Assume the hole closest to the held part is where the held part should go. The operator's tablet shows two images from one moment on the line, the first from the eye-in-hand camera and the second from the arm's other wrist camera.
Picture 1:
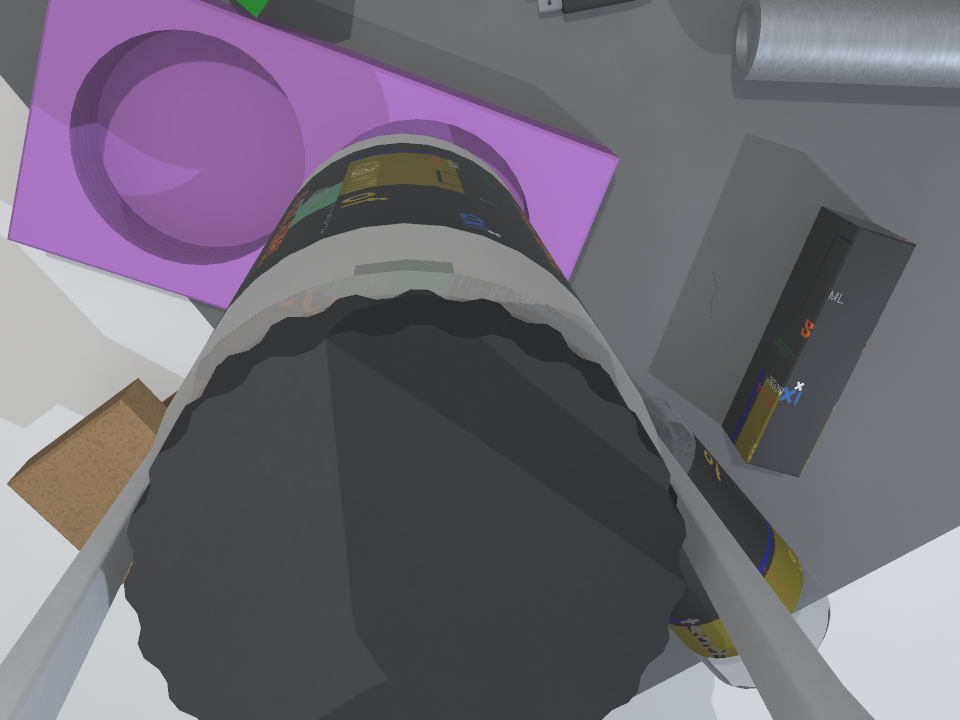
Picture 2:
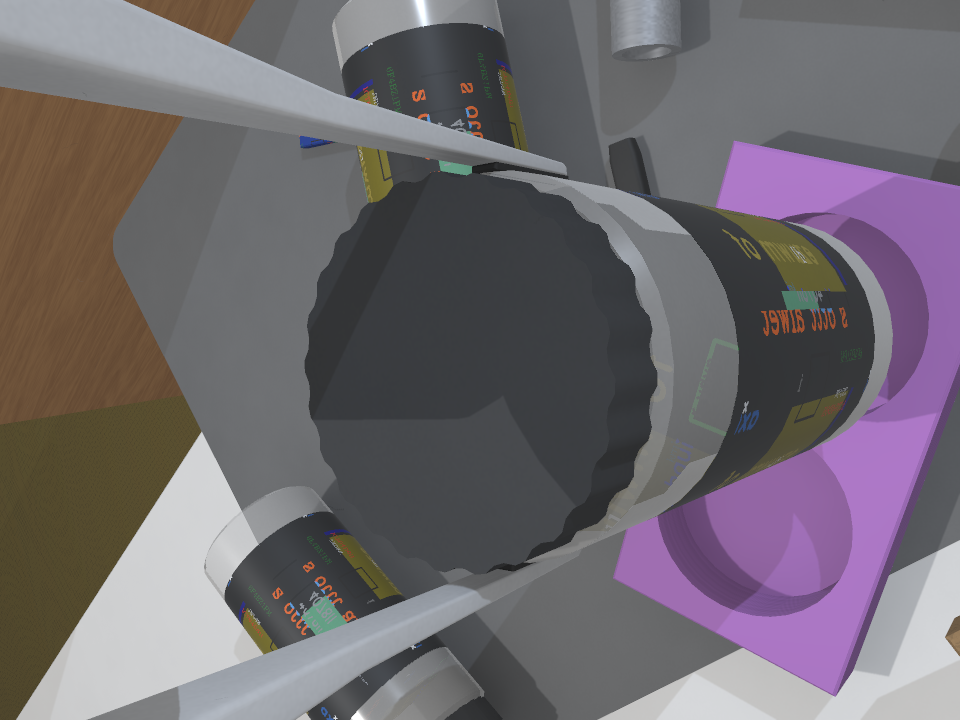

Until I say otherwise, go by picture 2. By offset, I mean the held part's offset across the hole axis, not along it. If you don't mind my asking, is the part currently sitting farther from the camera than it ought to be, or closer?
farther
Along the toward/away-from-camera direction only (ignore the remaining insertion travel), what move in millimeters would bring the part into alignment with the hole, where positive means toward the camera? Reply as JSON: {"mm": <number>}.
{"mm": 1.9}
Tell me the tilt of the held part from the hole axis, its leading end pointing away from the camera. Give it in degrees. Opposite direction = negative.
0
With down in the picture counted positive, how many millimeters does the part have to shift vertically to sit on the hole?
-2.2 mm
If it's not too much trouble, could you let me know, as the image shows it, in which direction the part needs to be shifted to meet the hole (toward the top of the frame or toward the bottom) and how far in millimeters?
Toward the top of the frame, 2.2 mm
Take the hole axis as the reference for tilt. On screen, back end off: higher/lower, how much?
Higher, 3°
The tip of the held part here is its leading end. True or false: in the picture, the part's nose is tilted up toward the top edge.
False
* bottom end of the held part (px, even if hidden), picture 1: (405,259)
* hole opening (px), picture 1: (419,233)
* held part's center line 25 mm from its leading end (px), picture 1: (406,286)
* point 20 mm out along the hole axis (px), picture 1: (417,251)
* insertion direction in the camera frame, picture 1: [-0.04, -0.38, 0.93]
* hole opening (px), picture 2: (811,320)
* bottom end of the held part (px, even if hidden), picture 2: (771,338)
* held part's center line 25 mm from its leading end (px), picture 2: (736,341)
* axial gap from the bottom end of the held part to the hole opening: 33.1 mm
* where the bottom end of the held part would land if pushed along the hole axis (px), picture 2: (807,328)
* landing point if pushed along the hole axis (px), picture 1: (410,228)
